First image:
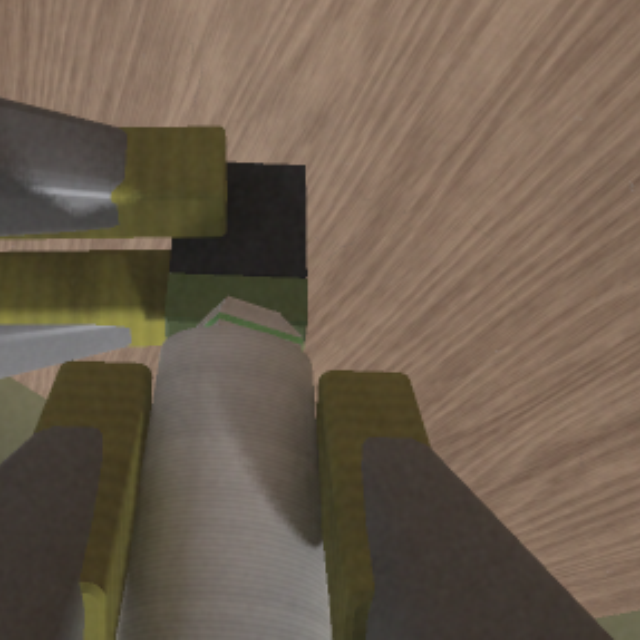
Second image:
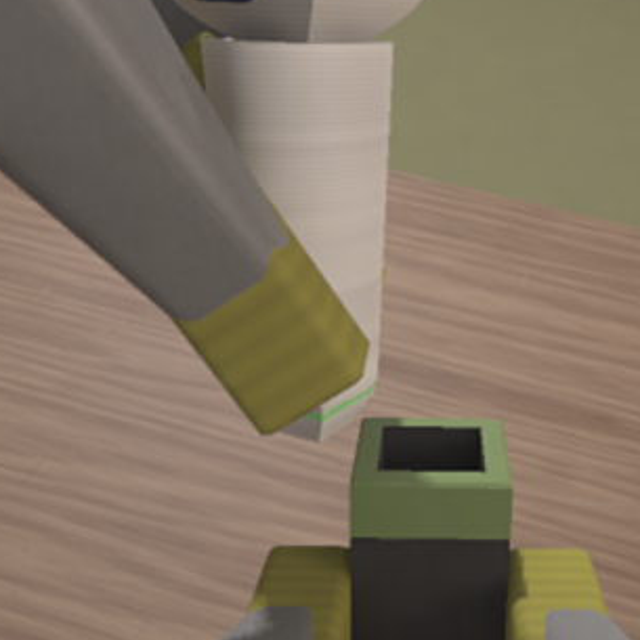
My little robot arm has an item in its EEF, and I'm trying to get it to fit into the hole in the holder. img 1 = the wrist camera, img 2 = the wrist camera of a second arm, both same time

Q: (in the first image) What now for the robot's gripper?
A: Turn the item 27.9° anticlockwise, as seen from its back end. Move the item 13.1 mm further from the camera. Then push it straight in.
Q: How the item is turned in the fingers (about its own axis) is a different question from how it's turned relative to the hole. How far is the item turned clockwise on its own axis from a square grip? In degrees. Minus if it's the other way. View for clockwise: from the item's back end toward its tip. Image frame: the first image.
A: 27.9
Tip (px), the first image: x=239, y=317
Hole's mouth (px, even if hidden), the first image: x=234, y=357
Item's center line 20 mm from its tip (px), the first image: x=231, y=502
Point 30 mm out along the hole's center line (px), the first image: x=222, y=630
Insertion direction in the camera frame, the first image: [0.01, -0.73, 0.68]
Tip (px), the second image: x=310, y=425
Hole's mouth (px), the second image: x=431, y=447
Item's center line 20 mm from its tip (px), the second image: x=305, y=243
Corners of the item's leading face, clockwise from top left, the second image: x=268, y=429, x=303, y=409, x=352, y=420, x=318, y=442
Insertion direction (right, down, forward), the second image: [-0.03, 0.95, 0.33]
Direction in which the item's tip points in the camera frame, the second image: [-0.03, 0.95, 0.33]
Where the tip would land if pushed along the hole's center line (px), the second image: x=311, y=444
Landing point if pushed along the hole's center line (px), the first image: x=239, y=299
